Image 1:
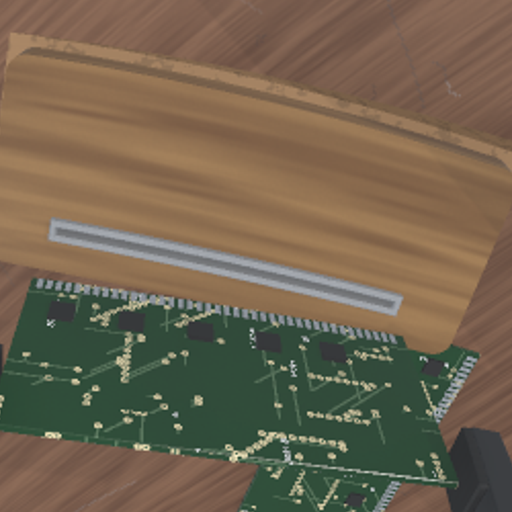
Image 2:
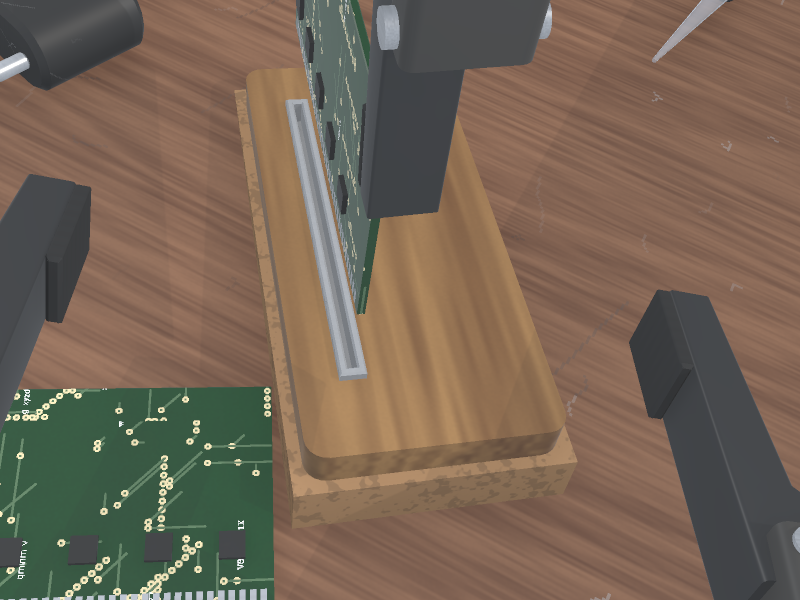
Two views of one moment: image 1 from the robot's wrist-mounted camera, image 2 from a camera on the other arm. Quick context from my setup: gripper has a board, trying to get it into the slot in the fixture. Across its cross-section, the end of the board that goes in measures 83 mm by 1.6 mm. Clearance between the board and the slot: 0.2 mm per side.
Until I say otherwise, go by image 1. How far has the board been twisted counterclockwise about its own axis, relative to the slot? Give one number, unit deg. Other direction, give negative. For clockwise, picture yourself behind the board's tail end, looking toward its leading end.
1

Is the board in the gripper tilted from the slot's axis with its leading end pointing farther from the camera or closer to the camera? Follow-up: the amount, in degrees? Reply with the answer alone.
Closer, 1°

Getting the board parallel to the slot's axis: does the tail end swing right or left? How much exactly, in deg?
Left, 5°

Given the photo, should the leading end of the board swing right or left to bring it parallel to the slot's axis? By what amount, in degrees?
Right, 5°
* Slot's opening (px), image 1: (227,267)
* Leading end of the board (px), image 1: (223,308)
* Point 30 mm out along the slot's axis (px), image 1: (221,333)
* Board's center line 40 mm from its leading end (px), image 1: (232,427)
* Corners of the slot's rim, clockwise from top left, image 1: (62,229), (388,301), (385,308), (61,237)
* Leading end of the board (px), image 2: (326,153)
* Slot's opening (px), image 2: (321,219)
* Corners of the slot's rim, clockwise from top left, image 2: (294,106), (302,106), (356,359), (346,360)
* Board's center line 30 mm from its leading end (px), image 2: (335,42)
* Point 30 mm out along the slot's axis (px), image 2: (329,115)
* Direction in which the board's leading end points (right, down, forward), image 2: [-0.11, 0.58, 0.81]
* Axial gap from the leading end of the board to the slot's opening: 19.7 mm
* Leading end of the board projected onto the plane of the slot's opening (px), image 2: (321,219)
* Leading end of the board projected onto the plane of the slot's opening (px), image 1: (227,267)
